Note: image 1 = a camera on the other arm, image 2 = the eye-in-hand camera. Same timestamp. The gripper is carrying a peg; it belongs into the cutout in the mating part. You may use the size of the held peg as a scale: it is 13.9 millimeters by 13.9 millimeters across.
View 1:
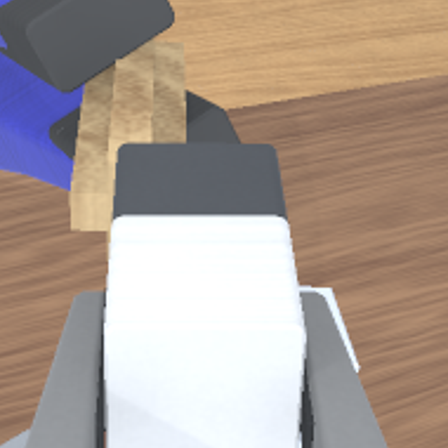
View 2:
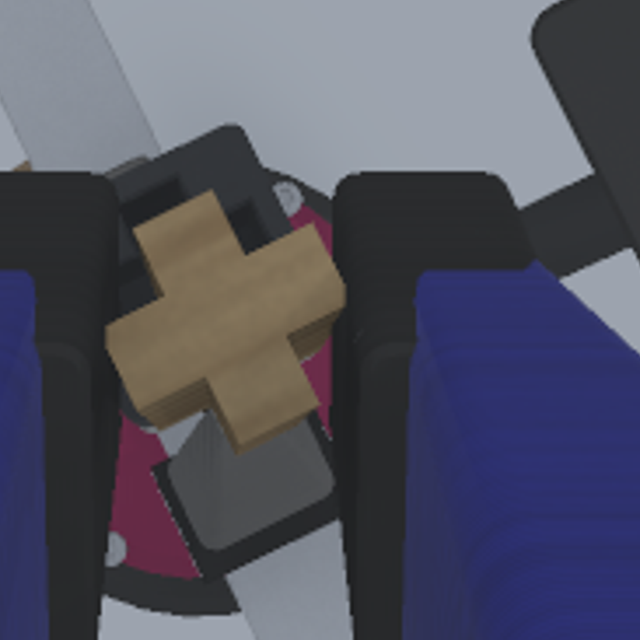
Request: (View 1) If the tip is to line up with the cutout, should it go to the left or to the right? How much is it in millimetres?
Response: 7.9 mm right
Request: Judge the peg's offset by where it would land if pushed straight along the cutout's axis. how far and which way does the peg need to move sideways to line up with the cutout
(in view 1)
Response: 7.9 mm right
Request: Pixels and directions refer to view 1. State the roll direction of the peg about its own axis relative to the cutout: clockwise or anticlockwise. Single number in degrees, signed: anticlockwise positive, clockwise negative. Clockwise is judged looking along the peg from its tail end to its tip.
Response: 1
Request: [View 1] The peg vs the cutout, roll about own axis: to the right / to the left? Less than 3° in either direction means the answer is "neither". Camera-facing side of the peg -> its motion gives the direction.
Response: neither
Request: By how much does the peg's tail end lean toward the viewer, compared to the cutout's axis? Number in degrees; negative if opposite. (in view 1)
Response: 0
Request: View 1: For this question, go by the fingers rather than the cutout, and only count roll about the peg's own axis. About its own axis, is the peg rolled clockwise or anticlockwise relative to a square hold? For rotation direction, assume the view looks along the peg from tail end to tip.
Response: anticlockwise
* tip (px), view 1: [129, 212]
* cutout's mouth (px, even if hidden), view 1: [196, 211]
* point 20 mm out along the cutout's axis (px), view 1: [193, 132]
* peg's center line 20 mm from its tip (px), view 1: [133, 133]
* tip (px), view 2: [225, 362]
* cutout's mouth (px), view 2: [184, 270]
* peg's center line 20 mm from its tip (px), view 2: [225, 344]
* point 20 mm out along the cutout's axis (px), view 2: [179, 240]
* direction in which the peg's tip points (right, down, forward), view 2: [0.00, 0.18, 0.98]
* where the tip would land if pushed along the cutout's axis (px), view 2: [225, 362]
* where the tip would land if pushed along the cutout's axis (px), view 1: [129, 213]
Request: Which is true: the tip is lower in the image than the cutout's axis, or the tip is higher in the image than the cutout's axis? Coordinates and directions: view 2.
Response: lower
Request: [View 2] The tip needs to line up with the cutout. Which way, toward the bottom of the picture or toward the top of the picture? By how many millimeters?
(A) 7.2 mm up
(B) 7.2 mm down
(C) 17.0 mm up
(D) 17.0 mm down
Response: A
